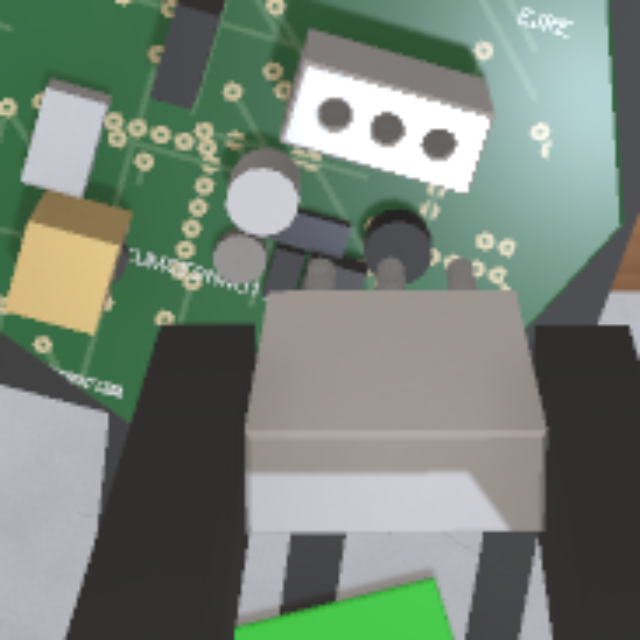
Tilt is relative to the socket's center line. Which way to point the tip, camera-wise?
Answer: Toward the camera.

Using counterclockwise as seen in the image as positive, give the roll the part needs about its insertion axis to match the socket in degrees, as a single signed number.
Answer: -17
